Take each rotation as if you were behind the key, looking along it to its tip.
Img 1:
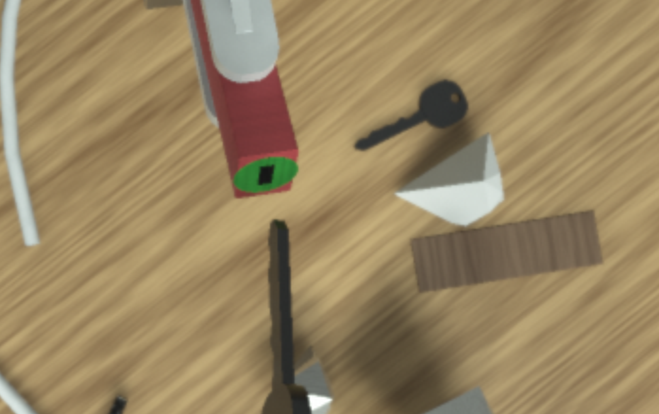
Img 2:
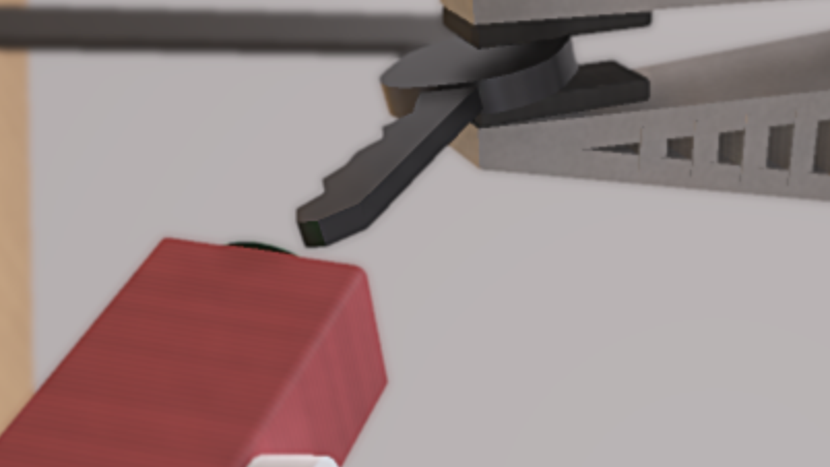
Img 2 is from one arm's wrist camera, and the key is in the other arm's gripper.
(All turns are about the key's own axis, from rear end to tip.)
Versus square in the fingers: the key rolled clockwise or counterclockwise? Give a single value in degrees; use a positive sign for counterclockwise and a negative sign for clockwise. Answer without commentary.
-13
